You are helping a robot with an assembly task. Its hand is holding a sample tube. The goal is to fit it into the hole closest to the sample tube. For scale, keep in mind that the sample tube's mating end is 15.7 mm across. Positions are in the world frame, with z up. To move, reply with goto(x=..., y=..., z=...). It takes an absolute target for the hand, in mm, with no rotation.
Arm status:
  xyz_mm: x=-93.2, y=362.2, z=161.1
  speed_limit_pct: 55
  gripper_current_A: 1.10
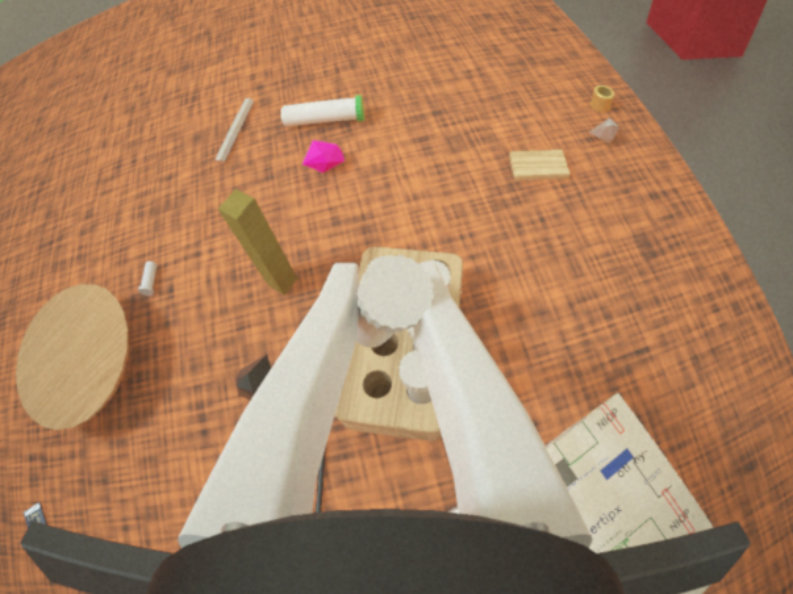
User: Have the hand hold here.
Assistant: goto(x=-93.2, y=362.2, z=161.1)
